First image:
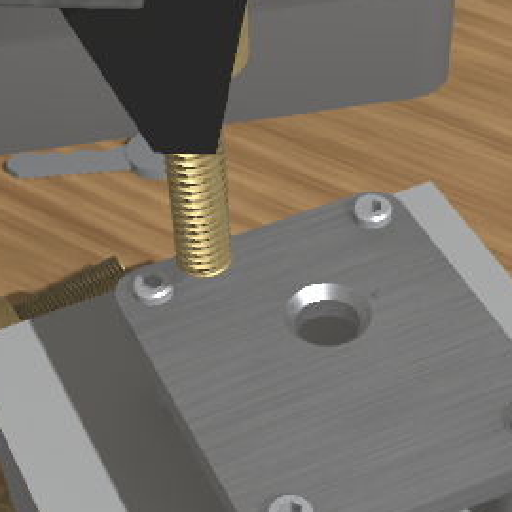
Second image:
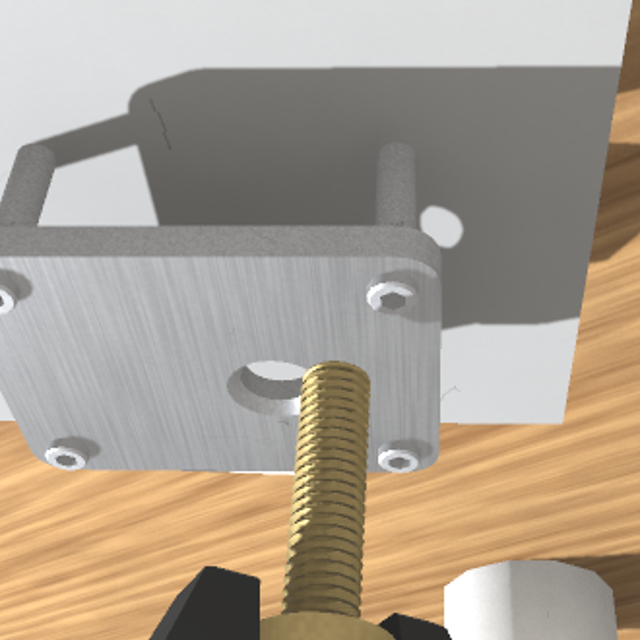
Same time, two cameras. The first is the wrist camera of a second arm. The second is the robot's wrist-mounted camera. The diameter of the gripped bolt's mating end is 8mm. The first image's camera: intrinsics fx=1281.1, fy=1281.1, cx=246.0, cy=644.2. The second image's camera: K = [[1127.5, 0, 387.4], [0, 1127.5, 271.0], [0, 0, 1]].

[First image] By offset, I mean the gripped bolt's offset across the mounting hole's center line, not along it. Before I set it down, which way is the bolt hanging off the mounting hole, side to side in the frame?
Left
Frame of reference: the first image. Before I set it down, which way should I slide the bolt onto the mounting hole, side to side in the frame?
Right
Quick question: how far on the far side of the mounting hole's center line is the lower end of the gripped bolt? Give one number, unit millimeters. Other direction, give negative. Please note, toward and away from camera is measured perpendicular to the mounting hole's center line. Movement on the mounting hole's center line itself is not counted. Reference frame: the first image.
3
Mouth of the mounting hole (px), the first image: (327, 314)
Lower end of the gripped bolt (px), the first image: (204, 259)
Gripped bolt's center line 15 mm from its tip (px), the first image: (195, 168)
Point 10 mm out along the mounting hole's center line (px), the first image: (328, 259)
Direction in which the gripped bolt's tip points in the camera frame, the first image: [0.05, 0.53, 0.85]
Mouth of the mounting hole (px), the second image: (275, 389)
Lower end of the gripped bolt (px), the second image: (336, 379)
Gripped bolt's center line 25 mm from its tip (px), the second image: (322, 585)
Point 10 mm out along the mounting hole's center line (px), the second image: (268, 456)
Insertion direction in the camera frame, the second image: [0.03, -0.76, 0.65]
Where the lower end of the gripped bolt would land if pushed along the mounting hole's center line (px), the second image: (340, 321)
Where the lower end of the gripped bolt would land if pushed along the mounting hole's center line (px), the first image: (209, 306)
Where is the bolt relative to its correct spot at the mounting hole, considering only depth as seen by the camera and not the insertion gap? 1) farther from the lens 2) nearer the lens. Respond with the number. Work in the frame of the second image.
2
